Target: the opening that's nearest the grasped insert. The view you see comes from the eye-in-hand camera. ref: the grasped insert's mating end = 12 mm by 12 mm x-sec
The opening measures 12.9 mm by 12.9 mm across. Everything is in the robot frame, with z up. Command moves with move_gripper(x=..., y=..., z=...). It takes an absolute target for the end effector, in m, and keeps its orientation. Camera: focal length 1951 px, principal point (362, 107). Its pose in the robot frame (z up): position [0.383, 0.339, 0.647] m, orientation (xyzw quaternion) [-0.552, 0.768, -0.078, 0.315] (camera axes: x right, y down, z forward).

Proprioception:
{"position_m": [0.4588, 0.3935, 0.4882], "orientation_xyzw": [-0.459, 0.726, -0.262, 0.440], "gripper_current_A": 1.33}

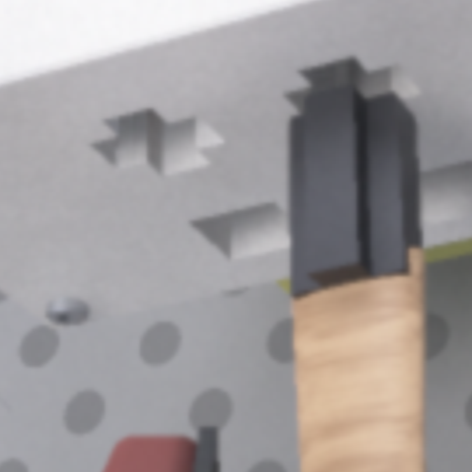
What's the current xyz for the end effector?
[0.4588, 0.3935, 0.4882]

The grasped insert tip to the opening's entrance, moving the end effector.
move_gripper(x=0.4615, y=0.3931, z=0.4880)

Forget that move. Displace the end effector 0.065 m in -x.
move_gripper(x=0.3938, y=0.3935, z=0.4882)
